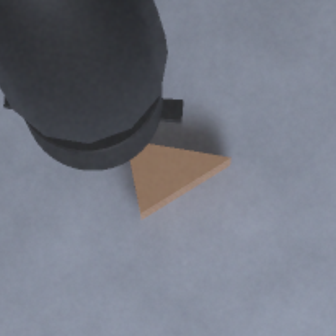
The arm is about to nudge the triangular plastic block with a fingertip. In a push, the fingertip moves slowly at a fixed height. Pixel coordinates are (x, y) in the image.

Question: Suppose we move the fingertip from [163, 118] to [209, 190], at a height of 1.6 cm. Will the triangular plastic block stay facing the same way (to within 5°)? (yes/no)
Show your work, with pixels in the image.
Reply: In the image, it goes mostly down.
The center of mass is at [166, 174].
The push's line passes right of the center of mass.
Pushing down, right of the center of mass, turns it clockwise.
Answer: no
